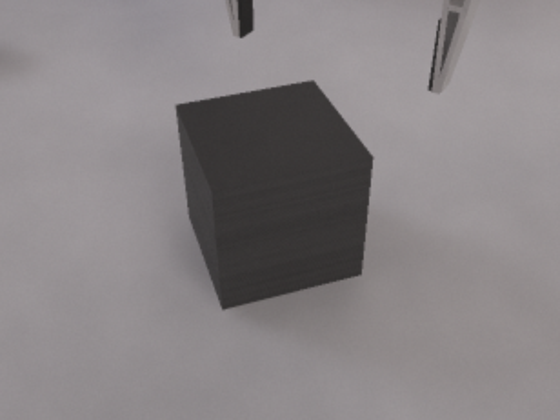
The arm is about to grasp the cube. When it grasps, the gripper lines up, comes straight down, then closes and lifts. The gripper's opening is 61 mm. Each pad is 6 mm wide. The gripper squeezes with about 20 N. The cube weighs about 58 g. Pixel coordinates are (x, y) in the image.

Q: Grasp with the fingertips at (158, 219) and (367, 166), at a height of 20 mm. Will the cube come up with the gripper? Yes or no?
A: Yes
